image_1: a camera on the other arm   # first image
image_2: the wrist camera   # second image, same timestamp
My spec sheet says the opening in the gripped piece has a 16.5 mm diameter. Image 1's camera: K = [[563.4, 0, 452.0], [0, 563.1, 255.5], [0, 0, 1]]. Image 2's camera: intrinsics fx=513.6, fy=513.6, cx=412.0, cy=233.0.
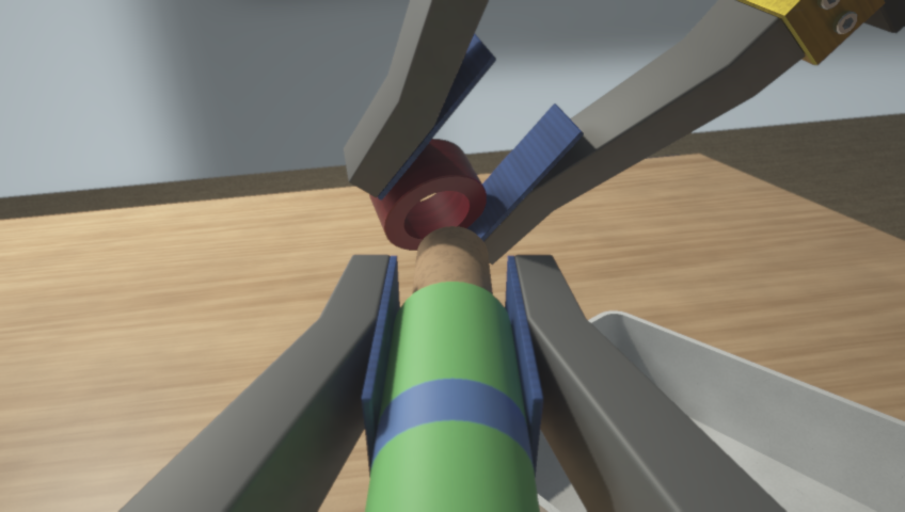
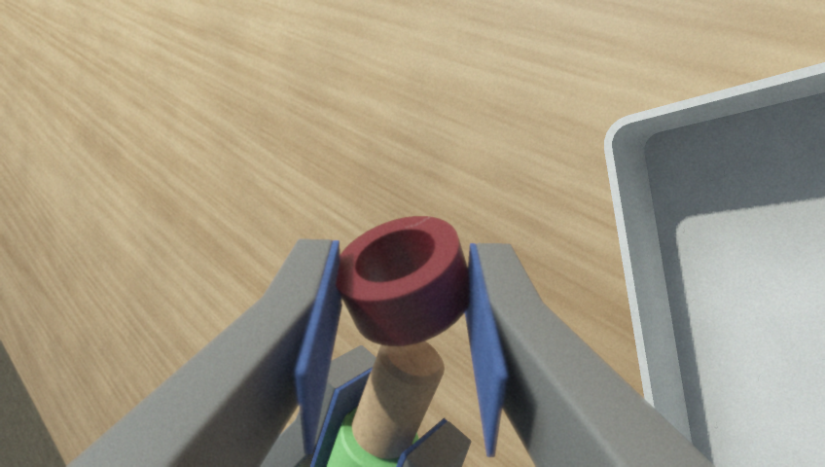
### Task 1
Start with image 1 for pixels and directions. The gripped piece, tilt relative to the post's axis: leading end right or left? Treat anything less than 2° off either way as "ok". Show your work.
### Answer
Leading end at (437, 216)
10 mm back along its center line: (422, 186)
If it were straight, that would be at (438, 199)
The difference has a component of 15.7 px left
At about 4.06 px/mm, that's 15.7 / 4.06 = 3.9 mm
Its tail end leans asin(3.9 / 10) = 23° that way, so its leading end points right
Answer: Right
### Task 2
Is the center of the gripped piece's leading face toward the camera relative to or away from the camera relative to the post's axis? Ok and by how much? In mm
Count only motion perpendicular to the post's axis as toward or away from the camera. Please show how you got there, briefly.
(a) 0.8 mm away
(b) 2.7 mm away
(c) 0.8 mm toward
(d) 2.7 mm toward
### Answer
Image 1: leading end at (437, 216), post at (452, 255)
Image 2: leading end at (412, 300), post at (413, 354)
Let g be the gap along the axis, d the offset away from image 1's camera, and s the offset to the right in image 1
s ≈ -3.7 mm
In image 1 it looks 9.3 mm out along the axis: 0.48 g - 0.88 d - 0.03 s = 9.3
In image 2 it looks 10.2 mm out along the axis: 0.77 g + 0.59 d - 0.25 s = 10.2
Solving: g = 14.1 mm, d = -2.7 mm
Answer: d
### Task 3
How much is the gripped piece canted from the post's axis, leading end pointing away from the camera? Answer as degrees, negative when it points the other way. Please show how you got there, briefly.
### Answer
Leading end at (437, 216)
10 mm back along its center line: (422, 186)
If it were straight, that would be at (438, 199)
The difference has a component of 15.5 px toward the camera
At about 3.78 px/mm, that's 15.5 / 3.78 = 4.1 mm
Its tail end leans asin(4.1 / 10) = 24° that way, so its leading end points away from the camera
Answer: 24
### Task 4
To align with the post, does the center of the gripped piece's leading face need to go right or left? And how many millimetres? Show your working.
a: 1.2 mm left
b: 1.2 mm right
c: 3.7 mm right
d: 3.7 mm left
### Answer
Leading end at (437, 216), post at (452, 255)
Gap along the axis ≈ 14.2 mm
Pushed straight on, it lands at (435, 243)
Its miss has a component of 17.2 px left
Scale that way ≈ 4.69 px/mm
Offset = 17.2 / 4.69 = 3.7 mm
Answer: c
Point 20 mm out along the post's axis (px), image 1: (452, 216)
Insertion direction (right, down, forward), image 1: [0.00, 0.48, -0.88]
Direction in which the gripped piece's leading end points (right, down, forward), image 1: [0.37, 0.77, -0.52]
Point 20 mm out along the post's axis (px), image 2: (443, 283)
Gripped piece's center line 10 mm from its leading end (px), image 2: (398, 263)
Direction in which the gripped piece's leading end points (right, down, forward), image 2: [0.29, 0.79, 0.53]
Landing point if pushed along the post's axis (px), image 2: (393, 350)
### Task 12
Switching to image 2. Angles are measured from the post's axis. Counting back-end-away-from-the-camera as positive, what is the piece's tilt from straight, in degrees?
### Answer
-15 degrees
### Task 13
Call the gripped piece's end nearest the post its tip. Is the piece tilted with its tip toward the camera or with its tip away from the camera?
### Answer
It's tilted 15° with its tip away from the camera.
